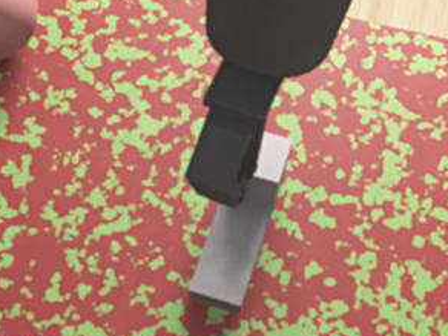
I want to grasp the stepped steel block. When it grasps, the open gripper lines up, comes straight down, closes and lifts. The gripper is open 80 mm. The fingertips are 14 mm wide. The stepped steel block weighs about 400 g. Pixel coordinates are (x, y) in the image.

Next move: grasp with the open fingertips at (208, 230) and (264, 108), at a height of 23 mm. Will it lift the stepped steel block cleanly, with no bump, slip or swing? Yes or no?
Yes
